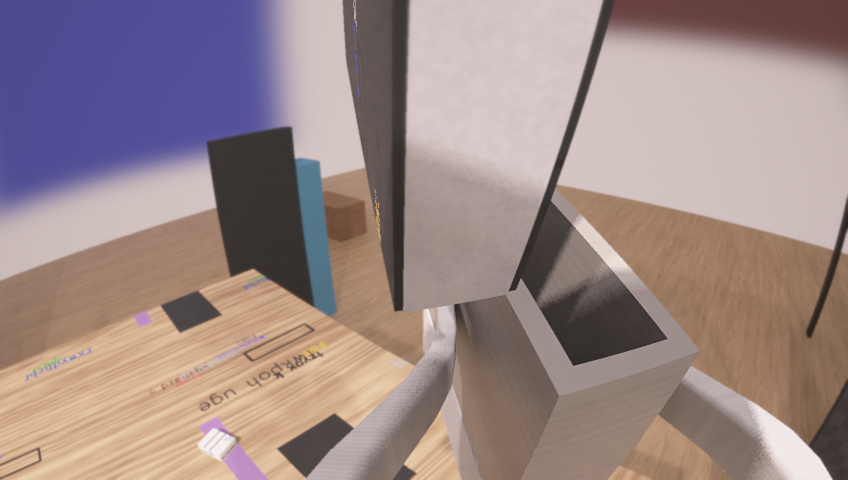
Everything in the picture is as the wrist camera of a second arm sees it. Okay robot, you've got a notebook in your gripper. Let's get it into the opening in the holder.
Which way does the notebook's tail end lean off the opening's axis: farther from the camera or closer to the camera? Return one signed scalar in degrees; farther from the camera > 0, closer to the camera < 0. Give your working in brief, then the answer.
If it were straight, the notebook would be seen about 69° from end-on
It's seen about 52° from end-on
Its tail end leans 69 - 52 = 17° closer to the camera, so its tip points farther from the camera
So: -17
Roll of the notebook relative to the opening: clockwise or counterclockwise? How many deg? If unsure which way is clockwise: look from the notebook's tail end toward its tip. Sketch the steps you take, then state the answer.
Across its tip, its midline runs from [365, 147] to [446, 138]
Matched to the opening, that would run from [364, 146] to [446, 139]
So it's rolled about 1° counterclockwise
So: 1° counterclockwise
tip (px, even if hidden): [406, 142]
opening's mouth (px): [531, 224]
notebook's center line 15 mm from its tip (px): [408, 60]
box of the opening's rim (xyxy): [445, 154, 668, 366]
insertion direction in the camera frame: [-0.01, 0.83, 0.56]
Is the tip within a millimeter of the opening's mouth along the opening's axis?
no
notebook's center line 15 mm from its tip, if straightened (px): [406, 51]
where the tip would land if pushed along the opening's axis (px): [406, 214]
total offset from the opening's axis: 22.1 mm
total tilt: 17°
